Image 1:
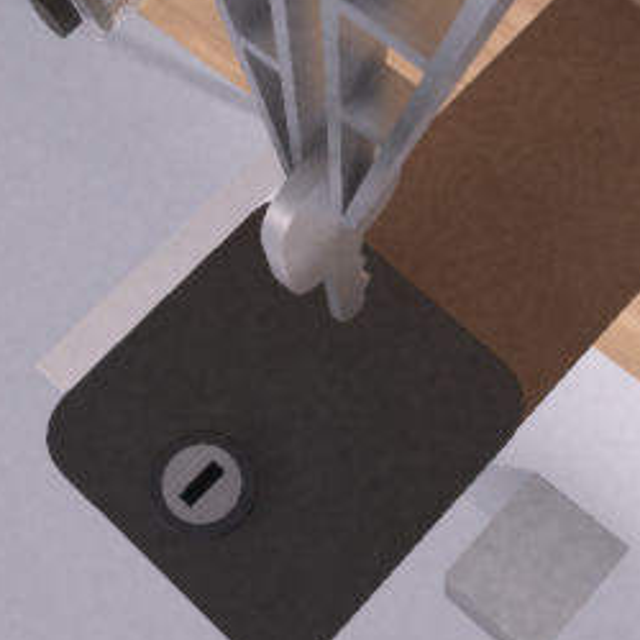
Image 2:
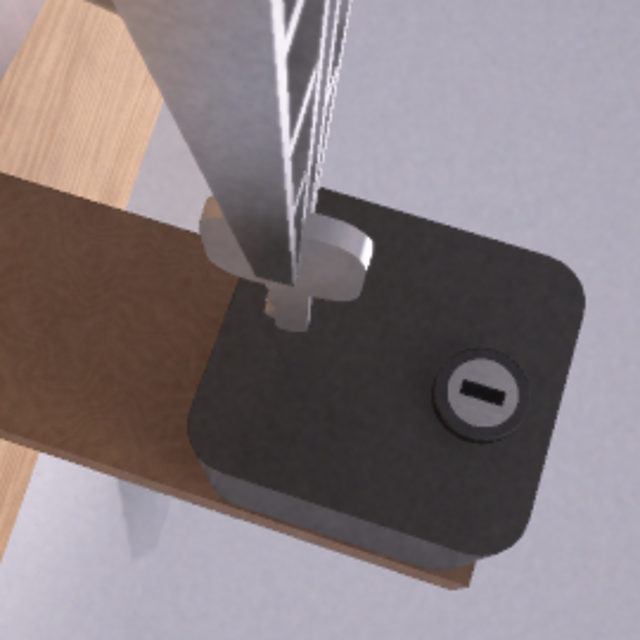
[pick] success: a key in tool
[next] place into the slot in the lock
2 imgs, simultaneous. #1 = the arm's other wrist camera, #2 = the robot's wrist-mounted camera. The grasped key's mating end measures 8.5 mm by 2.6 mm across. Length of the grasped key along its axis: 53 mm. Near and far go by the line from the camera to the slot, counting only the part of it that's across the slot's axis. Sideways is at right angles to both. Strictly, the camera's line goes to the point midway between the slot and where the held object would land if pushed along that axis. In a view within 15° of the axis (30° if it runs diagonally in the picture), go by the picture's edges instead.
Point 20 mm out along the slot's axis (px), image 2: (509, 362)
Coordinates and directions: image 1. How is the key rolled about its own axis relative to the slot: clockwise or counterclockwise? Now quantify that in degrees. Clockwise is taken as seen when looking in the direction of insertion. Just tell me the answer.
Counterclockwise, 3 degrees
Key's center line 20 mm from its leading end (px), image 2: (286, 293)
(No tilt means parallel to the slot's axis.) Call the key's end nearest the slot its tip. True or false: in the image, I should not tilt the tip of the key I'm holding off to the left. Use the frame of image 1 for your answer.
False
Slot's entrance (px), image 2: (482, 392)
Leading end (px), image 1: (353, 307)
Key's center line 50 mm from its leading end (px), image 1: (330, 165)
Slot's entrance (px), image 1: (201, 483)
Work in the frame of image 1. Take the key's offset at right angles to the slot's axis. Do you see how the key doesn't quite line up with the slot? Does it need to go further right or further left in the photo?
It needs to go further left.
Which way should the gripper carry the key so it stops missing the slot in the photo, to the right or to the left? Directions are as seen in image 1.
It should carry it to the left.
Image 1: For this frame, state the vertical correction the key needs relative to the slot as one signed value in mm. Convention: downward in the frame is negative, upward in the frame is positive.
-32 mm
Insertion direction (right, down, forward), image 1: [0.00, 0.24, 0.97]
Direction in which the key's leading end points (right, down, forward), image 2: [0.01, 0.15, 0.99]
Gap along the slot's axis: 7 mm
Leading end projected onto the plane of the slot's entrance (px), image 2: (287, 336)
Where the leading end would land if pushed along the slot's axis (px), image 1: (352, 319)
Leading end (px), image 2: (287, 323)
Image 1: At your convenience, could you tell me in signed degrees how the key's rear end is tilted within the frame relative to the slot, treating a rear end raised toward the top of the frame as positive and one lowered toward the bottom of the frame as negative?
+3°
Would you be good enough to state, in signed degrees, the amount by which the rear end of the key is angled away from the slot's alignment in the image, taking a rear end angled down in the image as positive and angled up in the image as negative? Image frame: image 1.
-3°
